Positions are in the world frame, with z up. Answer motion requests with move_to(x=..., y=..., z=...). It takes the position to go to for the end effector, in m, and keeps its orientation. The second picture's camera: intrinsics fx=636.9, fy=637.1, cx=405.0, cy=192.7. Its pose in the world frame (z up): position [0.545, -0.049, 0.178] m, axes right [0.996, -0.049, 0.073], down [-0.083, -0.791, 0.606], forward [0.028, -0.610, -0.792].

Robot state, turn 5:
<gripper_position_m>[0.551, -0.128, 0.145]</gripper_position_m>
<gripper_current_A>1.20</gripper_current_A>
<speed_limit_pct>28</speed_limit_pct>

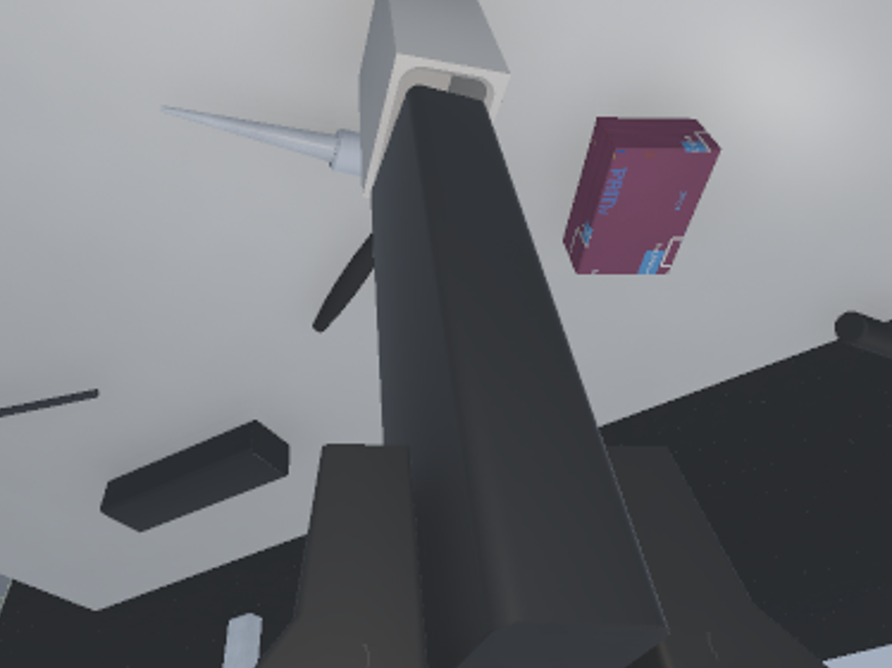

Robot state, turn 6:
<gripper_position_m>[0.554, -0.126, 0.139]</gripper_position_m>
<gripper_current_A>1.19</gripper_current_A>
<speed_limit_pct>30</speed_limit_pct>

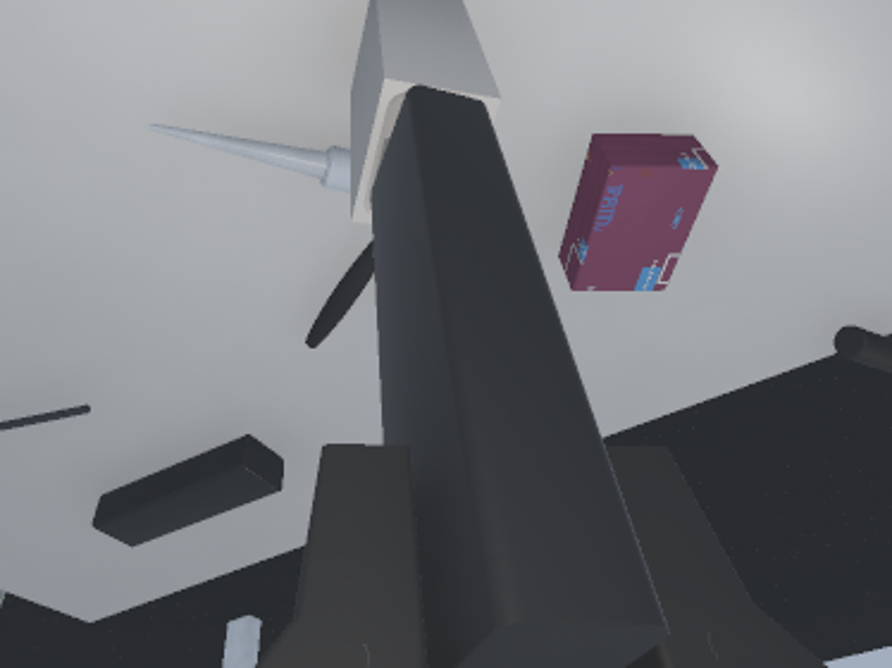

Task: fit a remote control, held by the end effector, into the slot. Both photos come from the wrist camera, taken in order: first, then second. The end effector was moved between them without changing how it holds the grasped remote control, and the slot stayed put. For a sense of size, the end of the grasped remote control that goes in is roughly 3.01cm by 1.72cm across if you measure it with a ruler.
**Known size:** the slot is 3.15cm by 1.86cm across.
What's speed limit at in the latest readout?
30%
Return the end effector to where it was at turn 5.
move_to(x=0.551, y=-0.128, z=0.145)
